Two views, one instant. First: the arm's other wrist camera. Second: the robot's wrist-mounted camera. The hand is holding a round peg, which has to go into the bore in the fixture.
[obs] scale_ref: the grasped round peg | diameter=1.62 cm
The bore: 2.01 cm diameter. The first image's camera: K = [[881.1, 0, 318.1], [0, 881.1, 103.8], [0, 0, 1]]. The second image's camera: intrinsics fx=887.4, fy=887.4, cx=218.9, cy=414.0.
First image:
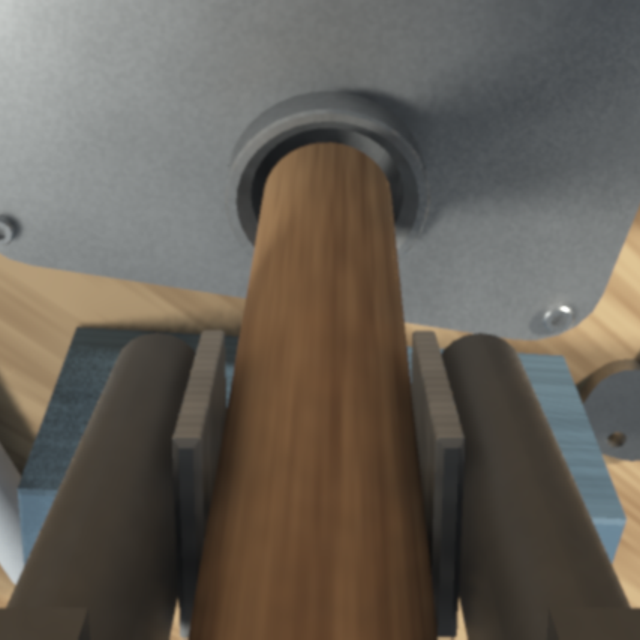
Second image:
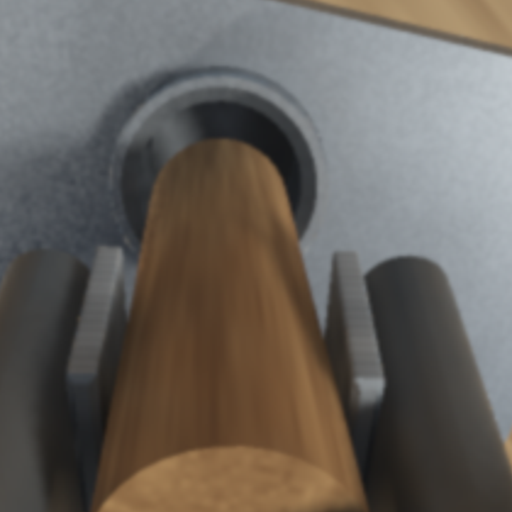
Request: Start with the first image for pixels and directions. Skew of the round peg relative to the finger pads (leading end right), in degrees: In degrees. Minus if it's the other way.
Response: 1

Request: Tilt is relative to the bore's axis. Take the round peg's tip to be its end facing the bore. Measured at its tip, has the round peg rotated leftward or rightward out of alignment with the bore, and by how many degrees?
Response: Rightward, 2°

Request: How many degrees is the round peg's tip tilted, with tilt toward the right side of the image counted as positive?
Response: 2°

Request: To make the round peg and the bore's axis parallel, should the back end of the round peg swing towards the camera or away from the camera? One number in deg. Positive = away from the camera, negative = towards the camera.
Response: 2

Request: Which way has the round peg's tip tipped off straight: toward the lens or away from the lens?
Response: Away from the lens, by 2°.

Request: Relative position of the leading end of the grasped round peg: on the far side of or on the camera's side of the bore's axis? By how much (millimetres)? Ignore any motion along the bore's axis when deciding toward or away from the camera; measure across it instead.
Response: 1.6 mm to the camera's side
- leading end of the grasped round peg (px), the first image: (327, 200)
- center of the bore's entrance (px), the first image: (327, 203)
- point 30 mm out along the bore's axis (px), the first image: (333, 362)
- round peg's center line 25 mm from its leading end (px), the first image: (323, 321)
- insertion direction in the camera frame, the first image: [-0.01, -0.42, 0.91]
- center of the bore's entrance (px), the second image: (218, 190)
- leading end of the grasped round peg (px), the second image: (218, 207)
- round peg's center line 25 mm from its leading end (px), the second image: (221, 287)
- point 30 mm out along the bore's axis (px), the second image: (210, 272)
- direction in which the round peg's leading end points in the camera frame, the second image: [-0.01, -0.50, 0.86]
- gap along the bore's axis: 1.9 mm
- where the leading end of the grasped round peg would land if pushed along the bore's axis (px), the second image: (219, 203)
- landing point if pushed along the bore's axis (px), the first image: (327, 192)

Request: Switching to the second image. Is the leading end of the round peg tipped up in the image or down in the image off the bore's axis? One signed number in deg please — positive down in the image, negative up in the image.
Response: -2

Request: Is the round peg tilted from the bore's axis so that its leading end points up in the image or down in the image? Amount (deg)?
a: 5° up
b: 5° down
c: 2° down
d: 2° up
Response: d
